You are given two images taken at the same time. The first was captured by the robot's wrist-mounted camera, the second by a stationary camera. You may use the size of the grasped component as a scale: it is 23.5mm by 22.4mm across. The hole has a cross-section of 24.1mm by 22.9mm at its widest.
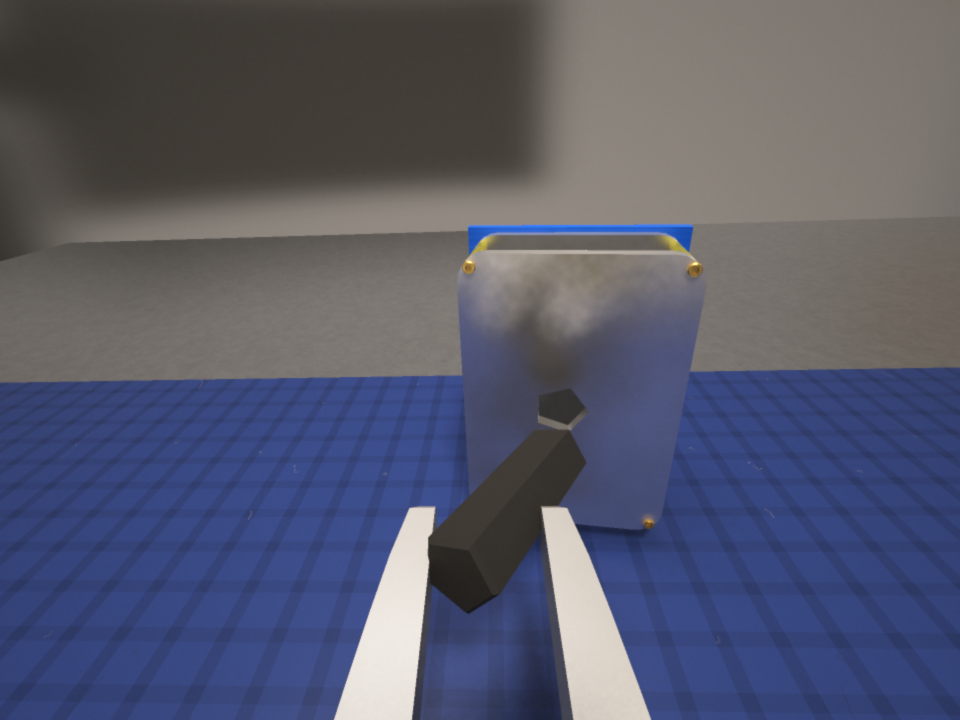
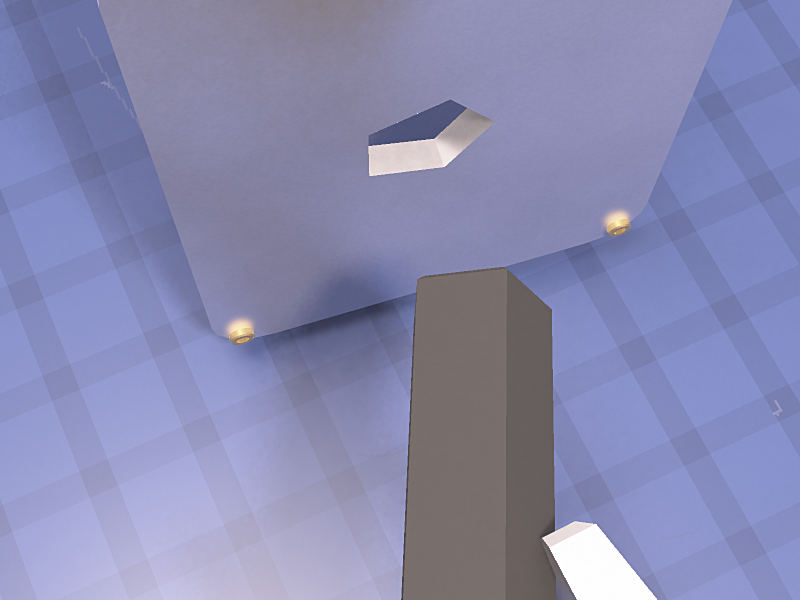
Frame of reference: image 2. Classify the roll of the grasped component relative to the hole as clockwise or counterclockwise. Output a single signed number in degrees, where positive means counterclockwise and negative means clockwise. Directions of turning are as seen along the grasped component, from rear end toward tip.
-2
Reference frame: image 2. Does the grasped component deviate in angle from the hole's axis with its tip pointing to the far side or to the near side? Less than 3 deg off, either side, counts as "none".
far side
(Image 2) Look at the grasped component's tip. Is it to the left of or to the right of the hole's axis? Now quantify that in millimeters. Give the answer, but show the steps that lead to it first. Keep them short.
Tip at (476, 298), hole at (425, 140)
Gap along the axis ≈ 30.5 mm
Pushed straight in, it lands at (419, 141)
Its miss has a component of 5.8 px left
Scale that way ≈ 5.81 px/mm
Offset = 5.8 / 5.81 = 1.0 mm
Final answer: 1.0 mm left
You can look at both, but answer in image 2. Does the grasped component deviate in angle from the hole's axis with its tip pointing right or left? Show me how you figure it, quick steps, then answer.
Tip at (476, 298)
30 mm back along its center line: (473, 467)
If it were straight, that would be at (538, 469)
The difference has a component of 59.3 px left
At about 6.47 px/mm, that's 59.3 / 6.47 = 9.2 mm
Its rear end leans asin(9.2 / 30) = 18° that way, so its tip points right
Final answer: right
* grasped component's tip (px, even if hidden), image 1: (557, 451)
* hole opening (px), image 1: (560, 410)
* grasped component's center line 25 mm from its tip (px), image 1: (532, 482)
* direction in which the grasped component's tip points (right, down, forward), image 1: [0.49, -0.27, 0.83]
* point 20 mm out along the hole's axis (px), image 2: (462, 242)
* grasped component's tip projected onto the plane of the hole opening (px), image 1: (558, 410)
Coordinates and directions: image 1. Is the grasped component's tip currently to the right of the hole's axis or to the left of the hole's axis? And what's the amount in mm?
1.1 mm left
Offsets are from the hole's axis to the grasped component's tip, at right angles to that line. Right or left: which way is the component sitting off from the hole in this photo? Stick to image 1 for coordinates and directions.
left
